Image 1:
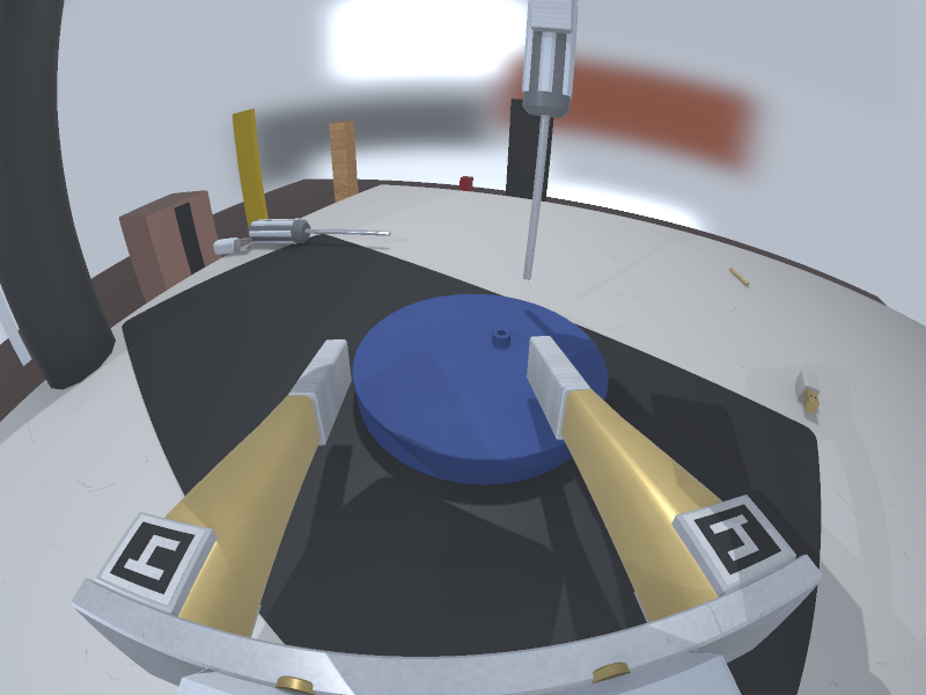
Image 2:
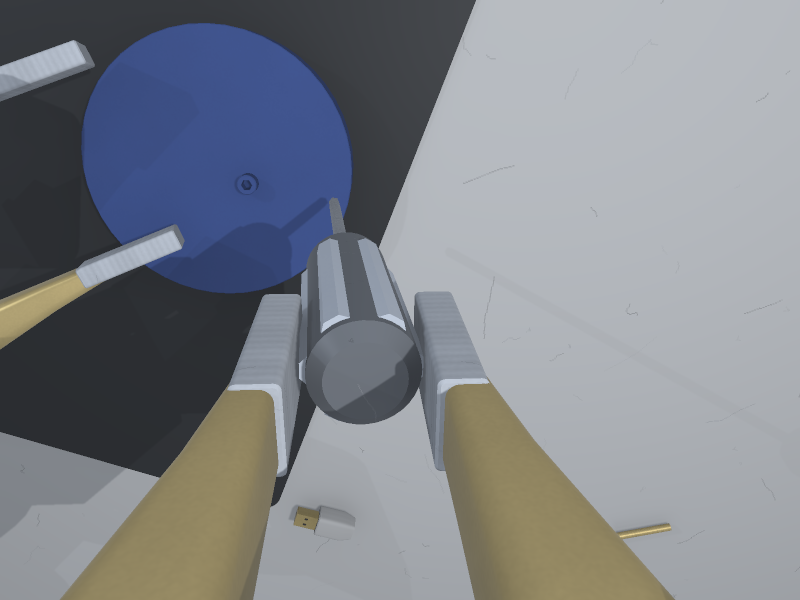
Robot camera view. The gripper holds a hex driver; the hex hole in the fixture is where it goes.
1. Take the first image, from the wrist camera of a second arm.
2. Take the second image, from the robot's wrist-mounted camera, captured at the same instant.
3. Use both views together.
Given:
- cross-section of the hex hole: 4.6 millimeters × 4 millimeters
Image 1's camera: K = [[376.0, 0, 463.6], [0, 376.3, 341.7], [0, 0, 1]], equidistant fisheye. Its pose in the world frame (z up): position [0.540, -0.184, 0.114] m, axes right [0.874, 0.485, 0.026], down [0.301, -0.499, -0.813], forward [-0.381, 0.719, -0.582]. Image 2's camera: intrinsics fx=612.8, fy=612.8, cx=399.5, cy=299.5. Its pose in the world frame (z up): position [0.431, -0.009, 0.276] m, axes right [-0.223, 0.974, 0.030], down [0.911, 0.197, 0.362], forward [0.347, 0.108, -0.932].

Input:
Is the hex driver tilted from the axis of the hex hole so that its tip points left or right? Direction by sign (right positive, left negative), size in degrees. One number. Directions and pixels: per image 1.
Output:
-1

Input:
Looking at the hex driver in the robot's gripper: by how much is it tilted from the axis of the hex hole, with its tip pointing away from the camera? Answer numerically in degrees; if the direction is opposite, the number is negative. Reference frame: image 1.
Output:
-6

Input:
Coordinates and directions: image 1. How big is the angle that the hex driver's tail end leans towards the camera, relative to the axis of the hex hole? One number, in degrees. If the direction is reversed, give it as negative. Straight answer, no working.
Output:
-6

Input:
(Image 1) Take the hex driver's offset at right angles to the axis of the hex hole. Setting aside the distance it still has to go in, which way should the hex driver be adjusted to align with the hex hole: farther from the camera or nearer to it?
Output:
Nearer

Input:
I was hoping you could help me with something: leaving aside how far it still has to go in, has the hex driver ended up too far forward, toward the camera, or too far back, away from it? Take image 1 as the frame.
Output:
back
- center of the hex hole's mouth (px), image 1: [501, 332]
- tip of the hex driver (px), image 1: [526, 278]
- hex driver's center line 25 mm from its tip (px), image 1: [532, 231]
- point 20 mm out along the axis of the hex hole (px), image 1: [505, 293]
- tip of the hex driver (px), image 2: [334, 202]
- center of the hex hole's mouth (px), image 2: [246, 185]
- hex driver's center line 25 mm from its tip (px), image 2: [336, 217]
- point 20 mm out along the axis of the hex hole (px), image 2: [235, 195]
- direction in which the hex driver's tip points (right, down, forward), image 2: [-0.14, -0.37, 0.92]
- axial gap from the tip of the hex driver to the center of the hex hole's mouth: 10.8 mm
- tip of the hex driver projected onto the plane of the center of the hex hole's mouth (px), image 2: [335, 196]
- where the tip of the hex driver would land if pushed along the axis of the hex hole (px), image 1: [524, 297]

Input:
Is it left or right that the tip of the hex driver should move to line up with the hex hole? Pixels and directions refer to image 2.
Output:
left

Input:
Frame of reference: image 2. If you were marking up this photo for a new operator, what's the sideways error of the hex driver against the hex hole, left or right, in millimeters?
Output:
Right, 36.8 mm
